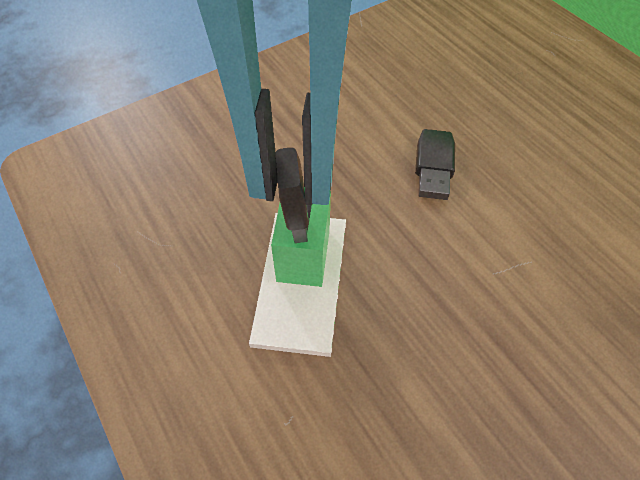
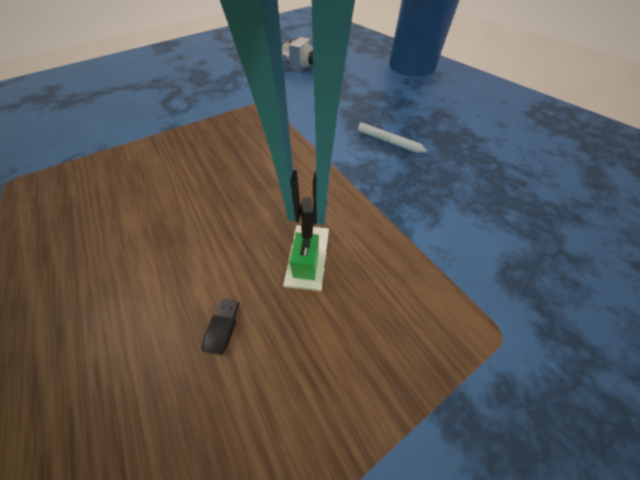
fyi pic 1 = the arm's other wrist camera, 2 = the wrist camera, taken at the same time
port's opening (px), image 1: (302, 217)
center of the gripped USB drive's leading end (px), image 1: (299, 226)
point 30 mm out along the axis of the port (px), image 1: (299, 156)
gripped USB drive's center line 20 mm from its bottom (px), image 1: (293, 194)
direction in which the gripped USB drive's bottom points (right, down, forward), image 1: [0.07, 0.46, 0.89]
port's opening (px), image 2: (304, 247)
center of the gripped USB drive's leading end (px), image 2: (306, 241)
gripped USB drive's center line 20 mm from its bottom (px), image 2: (306, 221)
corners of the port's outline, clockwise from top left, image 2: (302, 239), (309, 240), (307, 256), (299, 255)
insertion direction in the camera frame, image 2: [0.00, 0.56, 0.83]
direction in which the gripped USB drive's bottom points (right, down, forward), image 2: [-0.06, 0.64, 0.77]
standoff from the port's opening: 0.9 mm
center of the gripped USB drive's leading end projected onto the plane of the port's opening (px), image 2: (306, 242)
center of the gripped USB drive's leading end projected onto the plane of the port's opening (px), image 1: (299, 228)
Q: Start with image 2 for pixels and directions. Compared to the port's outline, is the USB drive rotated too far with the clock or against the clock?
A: against
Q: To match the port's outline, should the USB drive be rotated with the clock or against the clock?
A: with
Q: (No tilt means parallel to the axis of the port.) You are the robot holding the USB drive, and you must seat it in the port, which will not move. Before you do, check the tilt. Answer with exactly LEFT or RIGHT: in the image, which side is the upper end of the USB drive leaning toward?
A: RIGHT
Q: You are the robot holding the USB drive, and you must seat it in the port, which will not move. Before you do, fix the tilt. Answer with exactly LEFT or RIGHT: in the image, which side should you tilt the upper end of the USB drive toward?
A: LEFT
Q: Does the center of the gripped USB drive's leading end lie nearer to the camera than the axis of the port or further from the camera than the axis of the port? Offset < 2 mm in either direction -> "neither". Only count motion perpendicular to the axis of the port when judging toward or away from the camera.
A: further
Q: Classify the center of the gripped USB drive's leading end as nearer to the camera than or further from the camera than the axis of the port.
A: further
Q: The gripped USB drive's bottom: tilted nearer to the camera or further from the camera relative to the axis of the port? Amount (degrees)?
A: 6 deg nearer
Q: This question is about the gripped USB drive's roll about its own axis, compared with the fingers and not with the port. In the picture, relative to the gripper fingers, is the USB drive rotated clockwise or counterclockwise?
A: It's rotated counterclockwise.
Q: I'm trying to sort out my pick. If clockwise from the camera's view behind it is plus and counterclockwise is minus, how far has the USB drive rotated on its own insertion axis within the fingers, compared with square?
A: -14°
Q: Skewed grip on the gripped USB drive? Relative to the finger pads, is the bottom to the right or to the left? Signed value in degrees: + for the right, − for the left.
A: -3
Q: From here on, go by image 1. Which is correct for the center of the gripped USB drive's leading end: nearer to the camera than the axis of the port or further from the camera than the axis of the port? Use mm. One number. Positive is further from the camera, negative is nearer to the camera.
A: -4.4
